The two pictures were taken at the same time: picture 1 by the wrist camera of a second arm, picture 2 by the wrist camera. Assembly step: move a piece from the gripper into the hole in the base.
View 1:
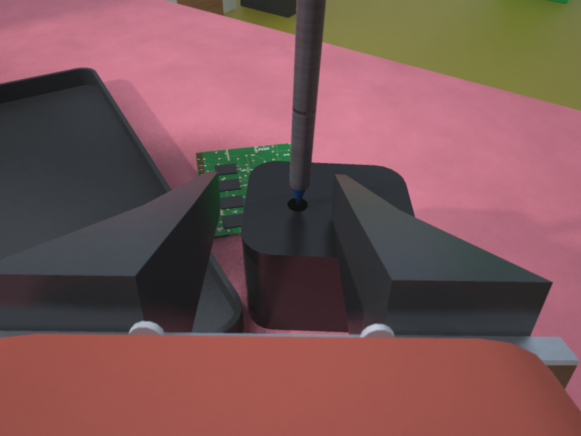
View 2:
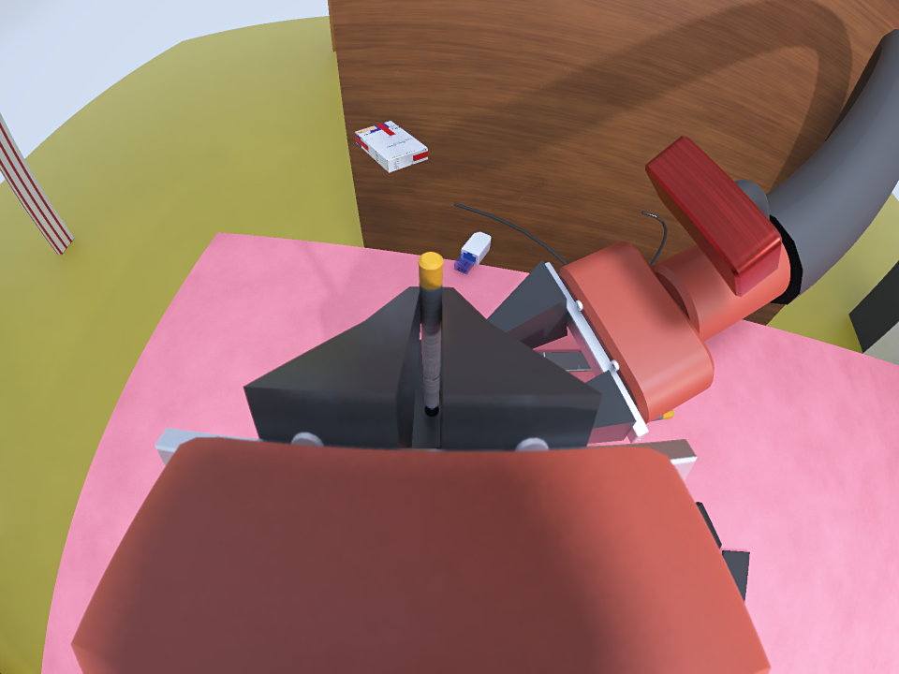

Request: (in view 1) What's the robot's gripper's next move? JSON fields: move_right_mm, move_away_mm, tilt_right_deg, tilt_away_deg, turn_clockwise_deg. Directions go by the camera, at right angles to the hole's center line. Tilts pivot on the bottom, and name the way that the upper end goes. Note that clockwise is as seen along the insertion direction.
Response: {"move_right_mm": -0.2, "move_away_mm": 0.0, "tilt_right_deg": 0, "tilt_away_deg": 0, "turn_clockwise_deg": 0}

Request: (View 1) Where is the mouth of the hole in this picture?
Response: [297, 204]

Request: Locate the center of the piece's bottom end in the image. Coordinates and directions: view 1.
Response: [298, 204]

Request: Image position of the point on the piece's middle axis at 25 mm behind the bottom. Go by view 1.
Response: [301, 147]

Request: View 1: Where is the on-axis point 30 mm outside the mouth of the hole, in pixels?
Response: [302, 134]

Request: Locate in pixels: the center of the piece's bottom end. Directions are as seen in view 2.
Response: [431, 409]

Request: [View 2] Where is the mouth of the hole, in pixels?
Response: [431, 410]

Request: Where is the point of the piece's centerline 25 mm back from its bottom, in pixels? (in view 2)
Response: [431, 387]

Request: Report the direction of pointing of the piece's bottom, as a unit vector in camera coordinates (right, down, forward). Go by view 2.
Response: [-0.03, 0.55, 0.84]

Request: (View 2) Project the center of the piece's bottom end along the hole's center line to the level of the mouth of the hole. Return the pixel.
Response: [431, 409]

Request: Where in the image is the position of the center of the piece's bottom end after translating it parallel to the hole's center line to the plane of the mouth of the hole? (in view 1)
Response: [298, 204]
